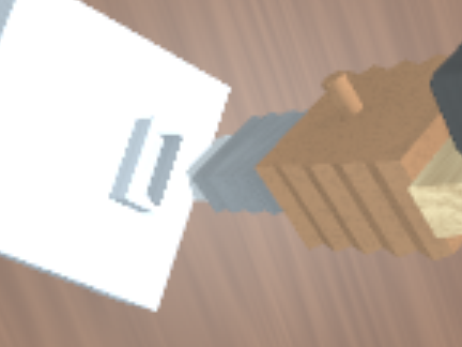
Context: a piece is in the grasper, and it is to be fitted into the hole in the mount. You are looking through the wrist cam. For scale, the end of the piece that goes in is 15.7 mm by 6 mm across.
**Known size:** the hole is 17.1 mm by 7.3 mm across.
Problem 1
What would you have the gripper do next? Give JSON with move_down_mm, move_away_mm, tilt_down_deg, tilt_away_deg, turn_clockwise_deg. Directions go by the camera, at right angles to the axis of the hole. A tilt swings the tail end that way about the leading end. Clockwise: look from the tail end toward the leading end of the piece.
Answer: {"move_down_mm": -0.1, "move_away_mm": 0.2, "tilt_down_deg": 1, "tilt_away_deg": 0, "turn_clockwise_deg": -28}

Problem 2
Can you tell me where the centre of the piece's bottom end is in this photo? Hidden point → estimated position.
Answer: [210, 164]

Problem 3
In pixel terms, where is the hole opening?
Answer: [159, 165]

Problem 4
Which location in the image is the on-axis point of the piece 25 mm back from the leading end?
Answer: [295, 160]

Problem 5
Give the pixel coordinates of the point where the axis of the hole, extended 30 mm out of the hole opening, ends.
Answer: [244, 162]

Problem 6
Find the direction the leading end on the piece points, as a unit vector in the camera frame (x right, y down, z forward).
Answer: [-0.49, 0.01, 0.87]

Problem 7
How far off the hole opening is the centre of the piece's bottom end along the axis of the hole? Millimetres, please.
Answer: 19.3 mm

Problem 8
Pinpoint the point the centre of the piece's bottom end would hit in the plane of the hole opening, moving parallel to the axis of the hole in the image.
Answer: [158, 165]
